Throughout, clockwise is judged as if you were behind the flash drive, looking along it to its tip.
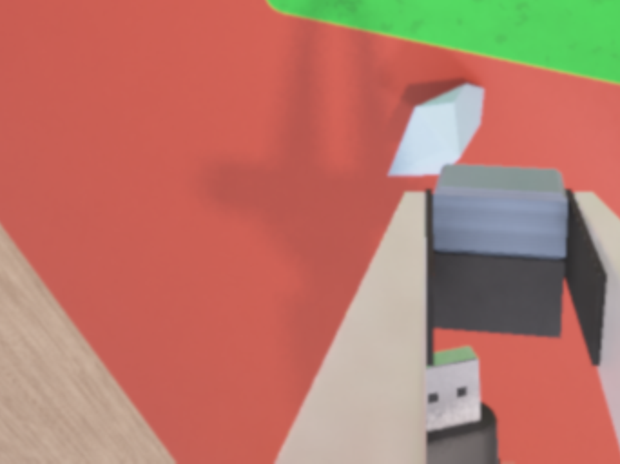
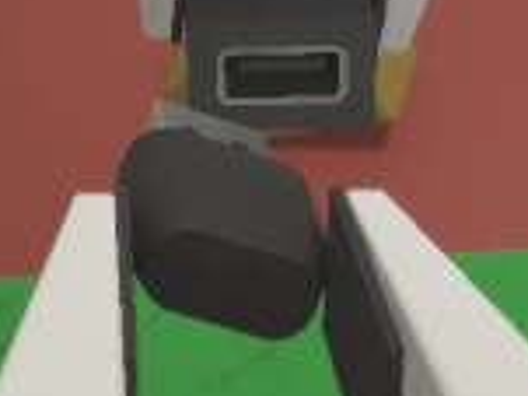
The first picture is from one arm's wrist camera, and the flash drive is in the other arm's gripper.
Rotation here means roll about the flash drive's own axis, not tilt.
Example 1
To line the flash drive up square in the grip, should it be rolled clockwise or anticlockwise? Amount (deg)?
Anticlockwise, 19.8°
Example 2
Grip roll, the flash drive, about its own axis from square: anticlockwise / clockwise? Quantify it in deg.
Clockwise, 19.8°
